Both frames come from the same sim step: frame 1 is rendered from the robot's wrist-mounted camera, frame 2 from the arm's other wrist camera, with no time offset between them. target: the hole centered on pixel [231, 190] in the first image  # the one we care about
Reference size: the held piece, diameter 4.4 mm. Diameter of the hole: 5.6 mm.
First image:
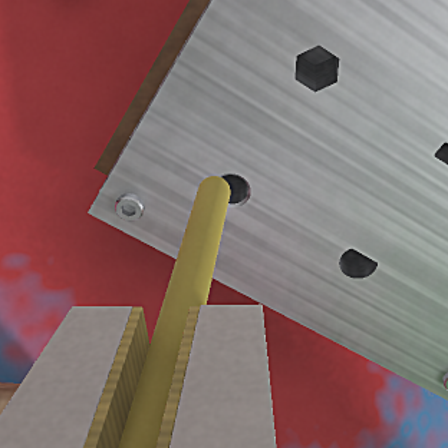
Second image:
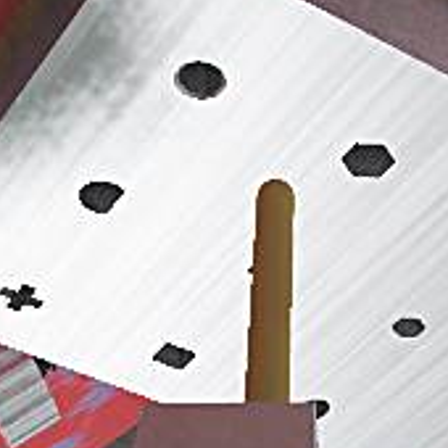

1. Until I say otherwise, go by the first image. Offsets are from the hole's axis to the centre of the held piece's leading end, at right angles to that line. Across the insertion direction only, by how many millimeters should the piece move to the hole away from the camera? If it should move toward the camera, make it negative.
+10.2 mm
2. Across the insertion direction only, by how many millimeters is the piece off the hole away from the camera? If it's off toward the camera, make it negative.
-10.2 mm
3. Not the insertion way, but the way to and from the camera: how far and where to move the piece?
10.2 mm farther from the camera
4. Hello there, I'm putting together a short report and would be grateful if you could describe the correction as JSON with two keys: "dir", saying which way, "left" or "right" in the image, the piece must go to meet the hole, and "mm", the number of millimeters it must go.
{"dir": "right", "mm": 2.4}
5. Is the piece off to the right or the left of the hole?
It's off to the left.
